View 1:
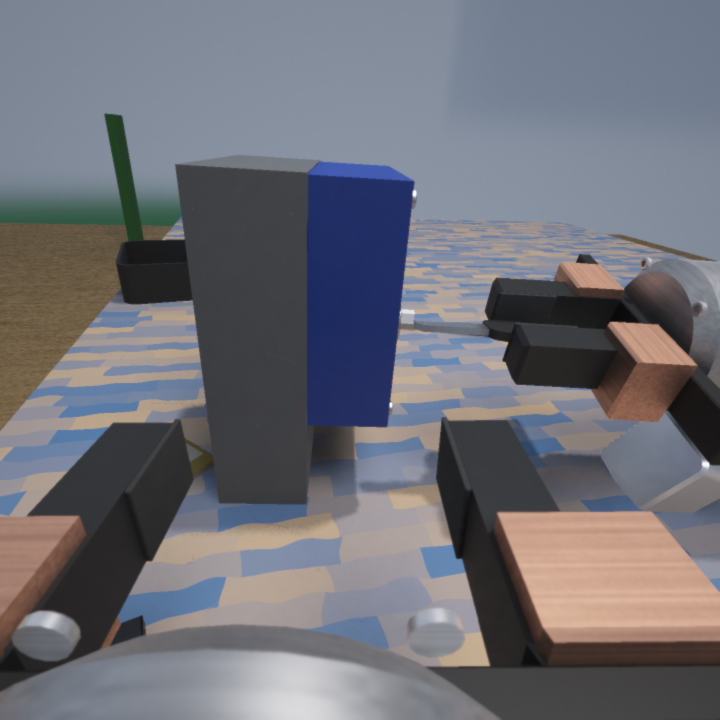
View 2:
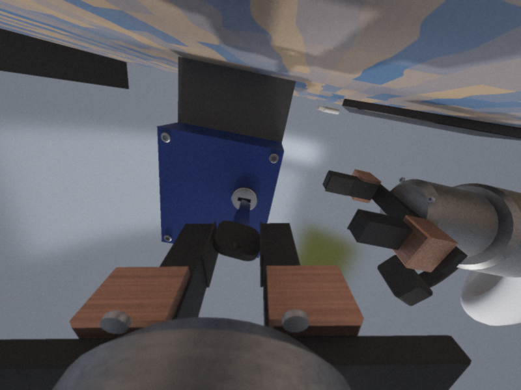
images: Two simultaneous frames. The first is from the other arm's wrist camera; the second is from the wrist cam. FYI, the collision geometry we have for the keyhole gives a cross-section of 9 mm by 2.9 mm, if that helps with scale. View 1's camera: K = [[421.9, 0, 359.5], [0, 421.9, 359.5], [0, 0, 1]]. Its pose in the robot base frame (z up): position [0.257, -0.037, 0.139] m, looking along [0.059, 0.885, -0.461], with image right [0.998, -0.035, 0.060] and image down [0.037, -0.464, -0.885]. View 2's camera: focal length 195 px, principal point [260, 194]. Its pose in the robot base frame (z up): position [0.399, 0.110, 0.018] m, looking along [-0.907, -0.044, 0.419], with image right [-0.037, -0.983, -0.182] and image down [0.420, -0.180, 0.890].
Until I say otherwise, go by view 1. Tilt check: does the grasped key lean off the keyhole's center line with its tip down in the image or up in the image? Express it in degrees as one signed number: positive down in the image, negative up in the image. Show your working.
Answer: Tip at [415, 325]
30 mm back along its center line: [491, 329]
If it were straight, that would be at [490, 328]
The difference has a component of 1.3 px down in the image
At about 2.56 px/mm, that's 1.3 / 2.56 = 0.5 mm
Its back end leans asin(0.5 / 30) = 1° that way, so its tip points up in the image
Answer: -1
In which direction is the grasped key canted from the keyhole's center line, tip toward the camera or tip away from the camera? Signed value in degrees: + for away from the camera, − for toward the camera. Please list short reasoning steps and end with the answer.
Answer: Tip at [415, 325]
30 mm back along its center line: [491, 329]
If it were straight, that would be at [490, 328]
The difference has a component of 1.1 px toward the camera
At about 0.93 px/mm, that's 1.1 / 0.93 = 1.2 mm
Its back end leans asin(1.2 / 30) = 2° that way, so its tip points away from the camera
Answer: 2
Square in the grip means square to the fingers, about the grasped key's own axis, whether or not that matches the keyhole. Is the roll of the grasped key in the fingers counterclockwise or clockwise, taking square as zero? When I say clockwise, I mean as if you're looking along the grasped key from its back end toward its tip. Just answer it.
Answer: Clockwise
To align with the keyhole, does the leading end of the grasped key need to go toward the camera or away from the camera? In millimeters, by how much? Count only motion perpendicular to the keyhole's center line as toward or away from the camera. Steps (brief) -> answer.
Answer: View 1: tip at [415, 325], keyhole at [397, 319]
View 2: tip at [243, 201], keyhole at [244, 200]
Let g be the gap along the axis, d the offset away from view 1's camera, and s the offset downward in view 1
s ≈ 2.0 mm
In view 1 it looks 6.8 mm out along the axis: 0.99 g - 0.14 d = 6.8
In view 2 it looks -0.2 mm across the axis (right is positive): -0.95 d + 0.31 s = -0.2
Solving: g = 7.0 mm, d = 0.9 mm
Answer: Toward, 0.9 mm
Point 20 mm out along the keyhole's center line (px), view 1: [448, 321]
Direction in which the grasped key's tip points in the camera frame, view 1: [-1.00, -0.06, -0.02]
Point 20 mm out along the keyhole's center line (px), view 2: [240, 215]
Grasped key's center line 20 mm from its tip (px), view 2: [241, 218]
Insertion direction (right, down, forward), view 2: [0.04, -0.42, 0.91]
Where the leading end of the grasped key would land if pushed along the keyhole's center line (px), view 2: [244, 197]
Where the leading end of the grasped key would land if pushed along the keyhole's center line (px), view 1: [397, 324]
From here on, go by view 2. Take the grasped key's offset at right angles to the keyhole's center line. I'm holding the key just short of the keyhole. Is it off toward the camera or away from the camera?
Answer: It's off toward the camera.
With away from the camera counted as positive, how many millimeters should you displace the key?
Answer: 2.2 mm
